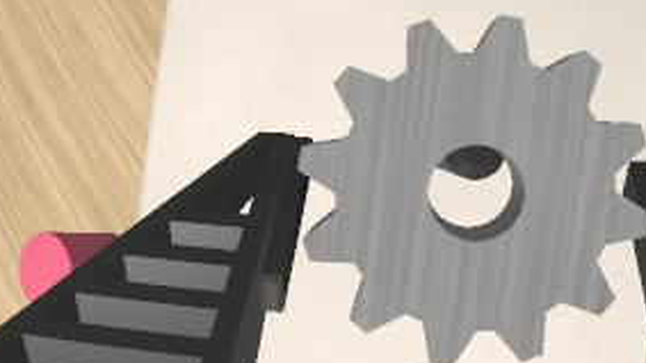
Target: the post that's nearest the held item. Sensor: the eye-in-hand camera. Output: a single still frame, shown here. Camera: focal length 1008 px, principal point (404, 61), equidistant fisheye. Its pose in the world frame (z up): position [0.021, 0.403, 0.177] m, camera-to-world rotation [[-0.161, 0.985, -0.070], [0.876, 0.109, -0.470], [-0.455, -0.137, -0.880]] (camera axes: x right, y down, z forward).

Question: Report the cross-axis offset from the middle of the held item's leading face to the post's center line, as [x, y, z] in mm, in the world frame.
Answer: [-3.6, 0.4, -0.3]

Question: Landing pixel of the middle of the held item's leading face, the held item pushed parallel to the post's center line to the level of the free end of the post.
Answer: (466, 182)

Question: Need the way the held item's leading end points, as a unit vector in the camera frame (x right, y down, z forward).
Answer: [0.01, 0.05, 1.00]

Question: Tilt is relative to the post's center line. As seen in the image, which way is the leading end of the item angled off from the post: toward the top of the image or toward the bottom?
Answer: top

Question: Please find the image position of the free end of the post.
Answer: (476, 148)

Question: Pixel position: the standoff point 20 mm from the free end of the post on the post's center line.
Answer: (499, 149)

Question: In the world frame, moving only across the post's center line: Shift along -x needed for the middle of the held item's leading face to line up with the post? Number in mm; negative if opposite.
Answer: 3.6

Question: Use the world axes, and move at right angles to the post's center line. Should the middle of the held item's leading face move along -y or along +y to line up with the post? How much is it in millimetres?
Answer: 0.4 mm +y

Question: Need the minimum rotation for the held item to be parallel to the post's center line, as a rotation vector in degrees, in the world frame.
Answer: [-1, -2, 1]

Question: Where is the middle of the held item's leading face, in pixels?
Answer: (469, 183)

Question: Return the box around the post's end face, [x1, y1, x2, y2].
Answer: [459, 131, 493, 165]

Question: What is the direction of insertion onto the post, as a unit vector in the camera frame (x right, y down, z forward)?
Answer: [-0.02, 0.08, 1.00]

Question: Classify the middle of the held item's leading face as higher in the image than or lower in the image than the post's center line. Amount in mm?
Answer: 3.4 mm lower

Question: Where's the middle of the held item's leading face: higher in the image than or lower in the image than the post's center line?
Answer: lower

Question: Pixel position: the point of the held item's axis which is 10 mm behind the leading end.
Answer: (475, 192)
